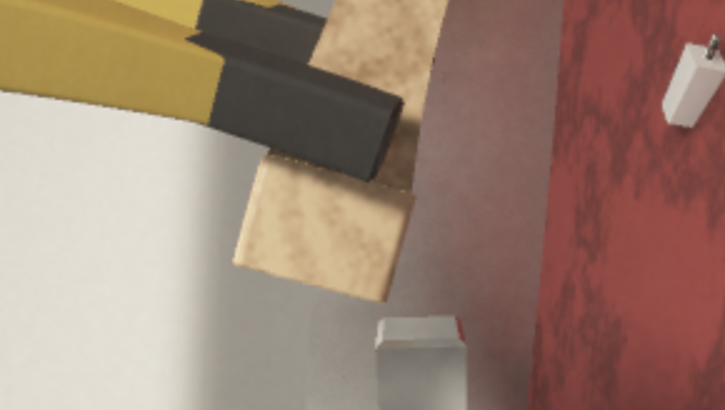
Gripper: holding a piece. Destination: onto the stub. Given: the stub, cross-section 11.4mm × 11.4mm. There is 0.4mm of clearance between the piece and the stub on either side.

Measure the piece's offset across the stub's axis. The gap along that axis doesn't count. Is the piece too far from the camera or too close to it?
Too close to the camera, by 4.6 mm.

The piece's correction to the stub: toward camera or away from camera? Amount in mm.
Away from camera, 4.6 mm.

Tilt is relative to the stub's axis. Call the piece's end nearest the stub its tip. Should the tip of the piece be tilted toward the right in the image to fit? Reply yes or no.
yes

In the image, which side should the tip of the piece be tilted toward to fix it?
Right

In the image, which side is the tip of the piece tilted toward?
Left

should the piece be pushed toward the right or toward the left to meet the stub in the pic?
toward the right

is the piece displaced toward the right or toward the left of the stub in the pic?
toward the left

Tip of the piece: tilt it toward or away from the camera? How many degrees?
Away, 11°
